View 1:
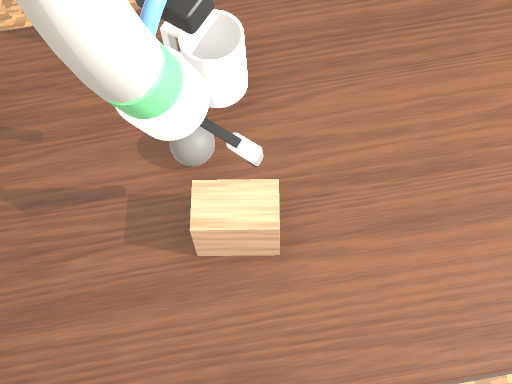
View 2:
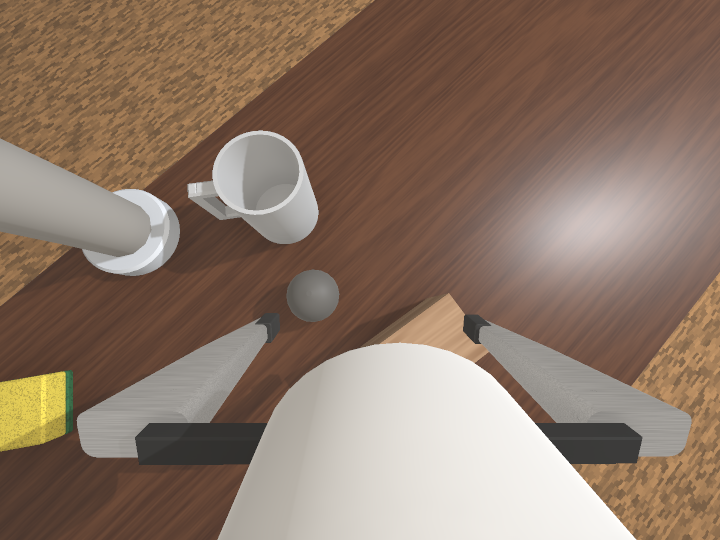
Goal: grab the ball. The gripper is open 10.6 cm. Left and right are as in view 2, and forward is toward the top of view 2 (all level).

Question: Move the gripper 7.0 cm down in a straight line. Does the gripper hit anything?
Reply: Yes.
